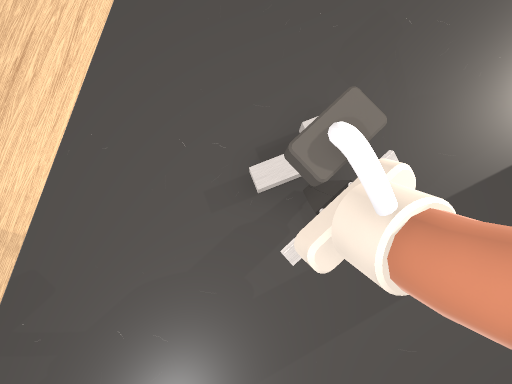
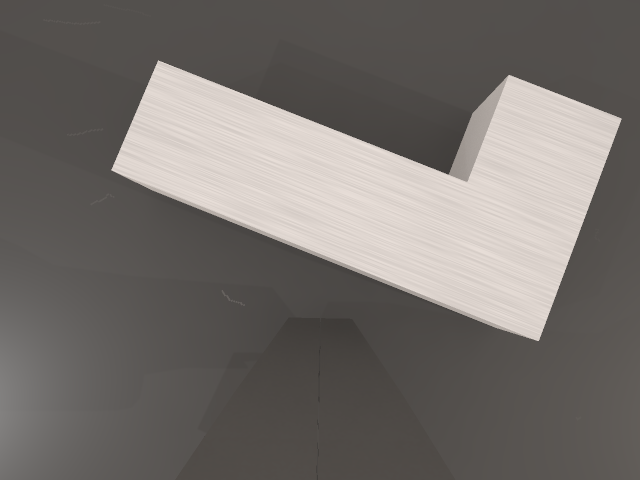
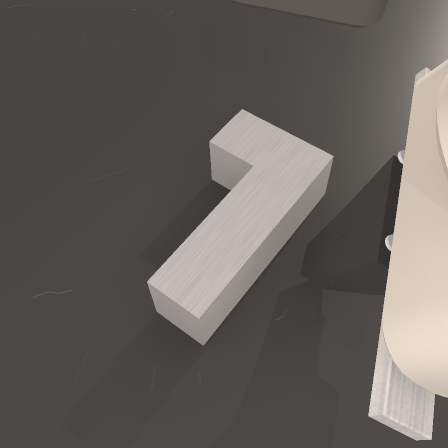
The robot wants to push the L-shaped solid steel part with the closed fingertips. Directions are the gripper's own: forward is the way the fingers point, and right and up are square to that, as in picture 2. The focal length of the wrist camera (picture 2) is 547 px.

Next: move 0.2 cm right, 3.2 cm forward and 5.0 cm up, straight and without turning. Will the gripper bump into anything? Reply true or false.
true

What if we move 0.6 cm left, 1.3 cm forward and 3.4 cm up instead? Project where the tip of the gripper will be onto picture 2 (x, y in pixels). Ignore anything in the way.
[297, 180]
